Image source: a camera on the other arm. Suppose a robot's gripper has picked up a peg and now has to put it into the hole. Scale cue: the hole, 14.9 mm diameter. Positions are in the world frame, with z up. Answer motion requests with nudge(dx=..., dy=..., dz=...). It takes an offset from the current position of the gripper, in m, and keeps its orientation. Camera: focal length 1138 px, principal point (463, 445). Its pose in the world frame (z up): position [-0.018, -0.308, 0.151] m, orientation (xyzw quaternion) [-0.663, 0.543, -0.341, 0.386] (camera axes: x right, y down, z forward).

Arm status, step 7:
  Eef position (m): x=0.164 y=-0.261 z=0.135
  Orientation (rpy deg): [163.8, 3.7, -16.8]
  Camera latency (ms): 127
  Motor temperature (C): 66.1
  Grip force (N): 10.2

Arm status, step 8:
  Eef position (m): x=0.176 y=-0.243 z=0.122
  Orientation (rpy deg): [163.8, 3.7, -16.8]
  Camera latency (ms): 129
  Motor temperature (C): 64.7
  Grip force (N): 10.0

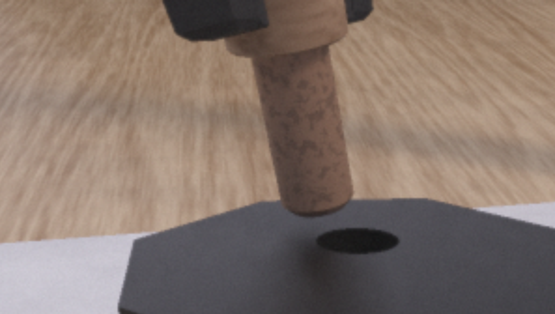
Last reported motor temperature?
64.7 C
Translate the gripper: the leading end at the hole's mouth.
nudge(dx=-0.008, dy=-0.009, dz=-0.003)
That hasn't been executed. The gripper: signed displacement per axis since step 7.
x=0.012 y=0.018 z=-0.013
